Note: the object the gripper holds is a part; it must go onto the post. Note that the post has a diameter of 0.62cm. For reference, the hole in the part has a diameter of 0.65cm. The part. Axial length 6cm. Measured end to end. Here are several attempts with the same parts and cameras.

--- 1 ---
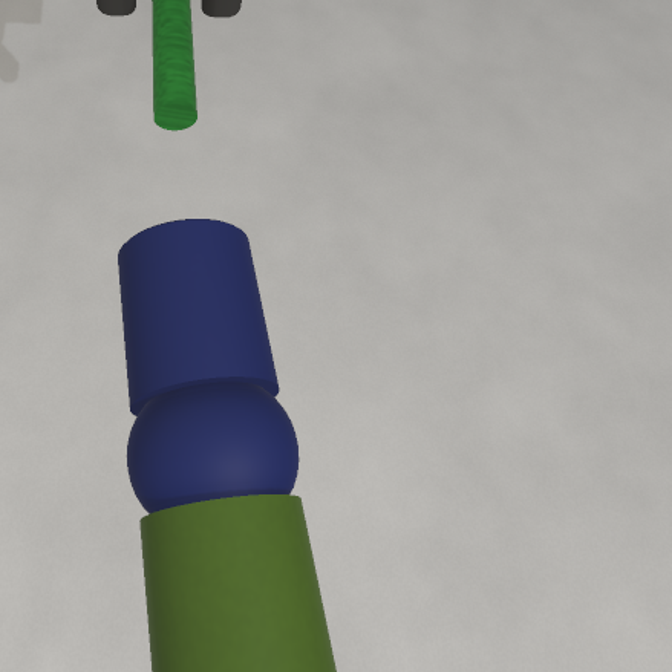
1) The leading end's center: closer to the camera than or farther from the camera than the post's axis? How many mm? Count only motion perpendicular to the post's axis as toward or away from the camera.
2 mm closer

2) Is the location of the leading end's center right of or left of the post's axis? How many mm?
0 mm
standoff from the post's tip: 21 mm

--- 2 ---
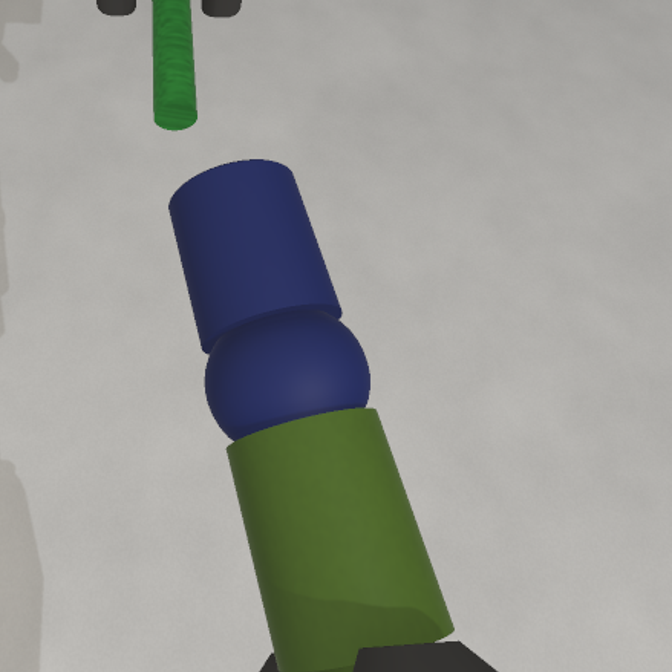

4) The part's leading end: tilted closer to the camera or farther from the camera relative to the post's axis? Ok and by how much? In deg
4° closer

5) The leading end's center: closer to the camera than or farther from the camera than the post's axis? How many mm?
4 mm closer

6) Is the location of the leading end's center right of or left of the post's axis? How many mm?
7 mm right
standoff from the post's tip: 15 mm

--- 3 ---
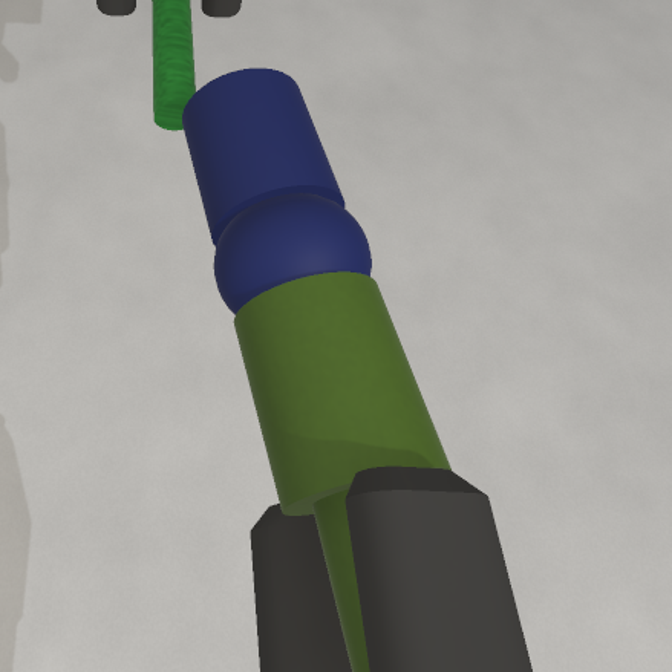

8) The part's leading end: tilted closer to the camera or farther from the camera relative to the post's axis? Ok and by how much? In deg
1° farther

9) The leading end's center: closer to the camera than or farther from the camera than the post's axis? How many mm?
5 mm closer

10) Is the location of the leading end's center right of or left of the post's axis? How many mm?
9 mm right
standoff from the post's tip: 3 mm

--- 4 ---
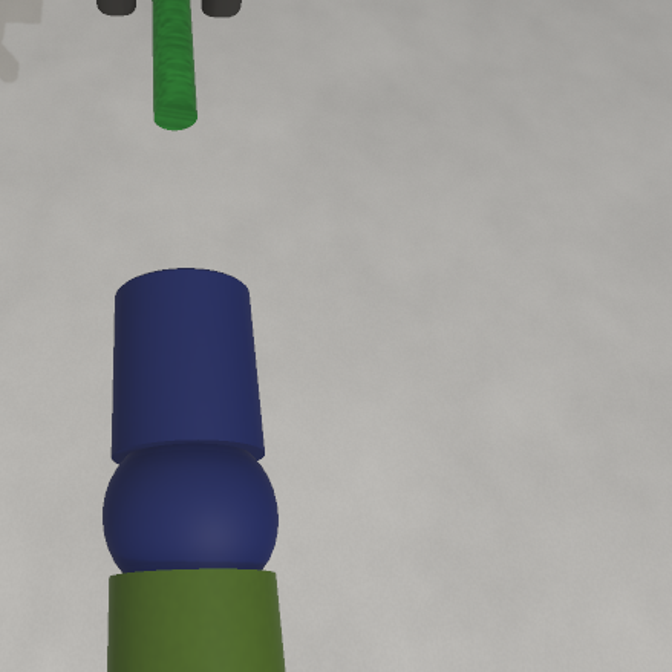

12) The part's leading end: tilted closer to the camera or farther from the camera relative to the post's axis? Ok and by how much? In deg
0°

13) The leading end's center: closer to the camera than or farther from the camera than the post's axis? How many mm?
0 mm

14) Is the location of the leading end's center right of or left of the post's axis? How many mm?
0 mm
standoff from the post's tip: 26 mm

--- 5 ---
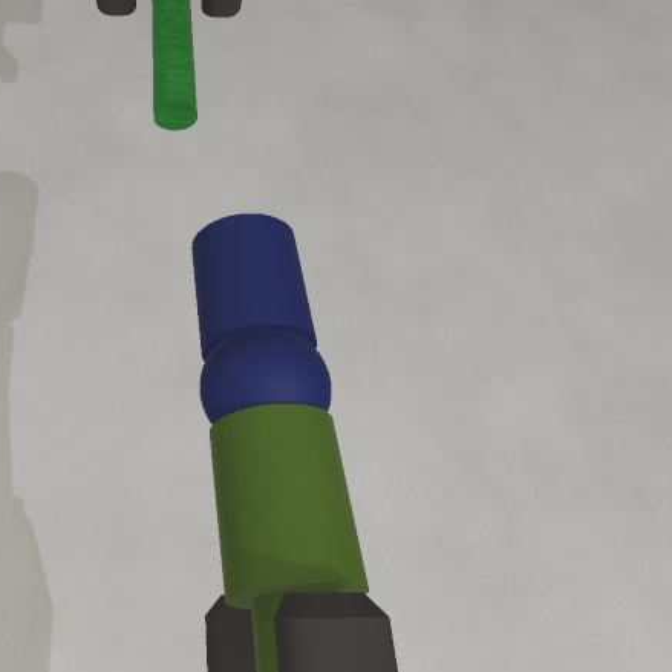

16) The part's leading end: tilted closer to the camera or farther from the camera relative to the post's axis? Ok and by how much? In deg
6° farther

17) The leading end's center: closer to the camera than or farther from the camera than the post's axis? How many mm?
20 mm farther

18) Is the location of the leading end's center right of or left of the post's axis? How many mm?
9 mm right
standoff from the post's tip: 10 mm

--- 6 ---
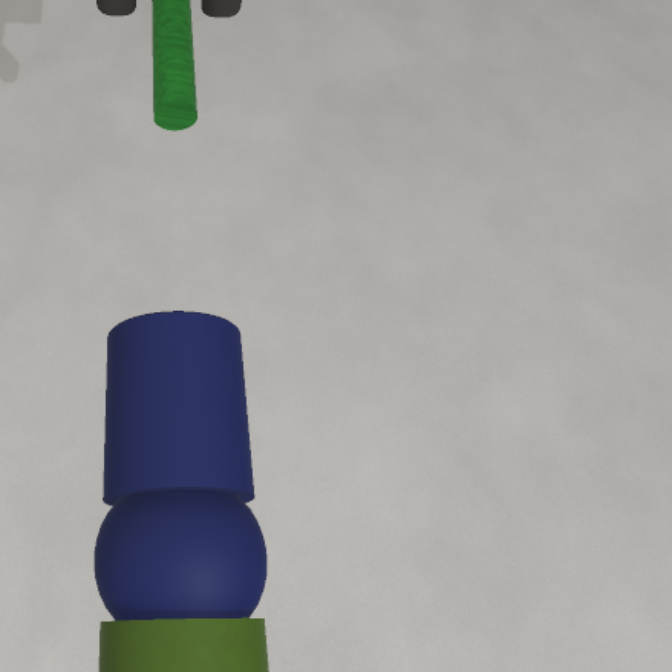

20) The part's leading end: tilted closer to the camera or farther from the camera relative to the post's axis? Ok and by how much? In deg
0°

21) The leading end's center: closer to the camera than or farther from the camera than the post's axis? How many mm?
4 mm farther

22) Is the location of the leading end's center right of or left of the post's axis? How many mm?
1 mm left
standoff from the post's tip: 30 mm
